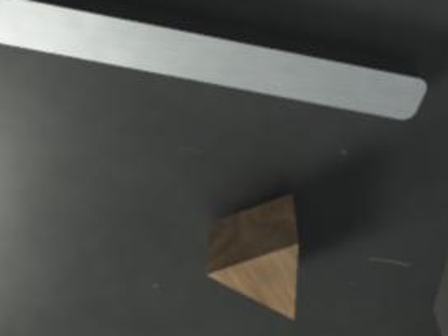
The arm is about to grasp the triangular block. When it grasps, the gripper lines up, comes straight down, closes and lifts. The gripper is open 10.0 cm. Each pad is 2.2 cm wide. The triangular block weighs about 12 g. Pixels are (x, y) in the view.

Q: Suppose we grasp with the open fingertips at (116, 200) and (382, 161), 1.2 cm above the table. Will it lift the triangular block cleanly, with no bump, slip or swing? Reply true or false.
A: false
